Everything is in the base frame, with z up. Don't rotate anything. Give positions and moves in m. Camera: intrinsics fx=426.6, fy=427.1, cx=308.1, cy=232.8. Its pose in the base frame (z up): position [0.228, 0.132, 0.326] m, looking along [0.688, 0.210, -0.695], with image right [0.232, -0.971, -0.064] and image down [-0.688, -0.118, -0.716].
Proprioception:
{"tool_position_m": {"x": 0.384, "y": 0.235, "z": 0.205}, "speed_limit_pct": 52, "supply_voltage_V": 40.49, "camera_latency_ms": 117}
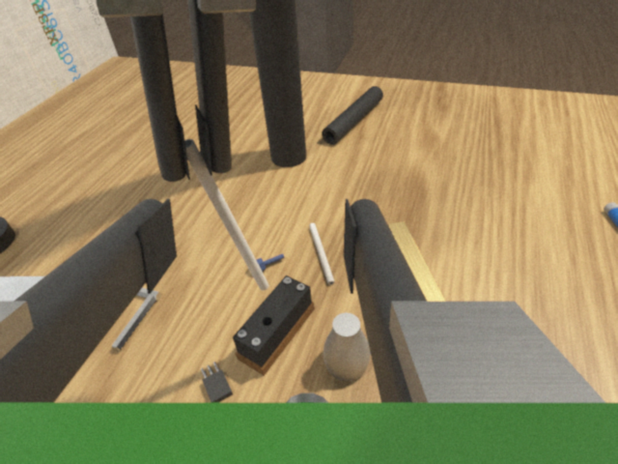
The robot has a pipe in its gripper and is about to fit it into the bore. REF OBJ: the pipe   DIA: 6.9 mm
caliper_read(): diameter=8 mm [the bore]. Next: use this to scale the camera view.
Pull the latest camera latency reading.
117 ms

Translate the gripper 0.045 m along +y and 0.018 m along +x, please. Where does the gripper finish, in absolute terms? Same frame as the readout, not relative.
{"x": 0.402, "y": 0.280, "z": 0.205}
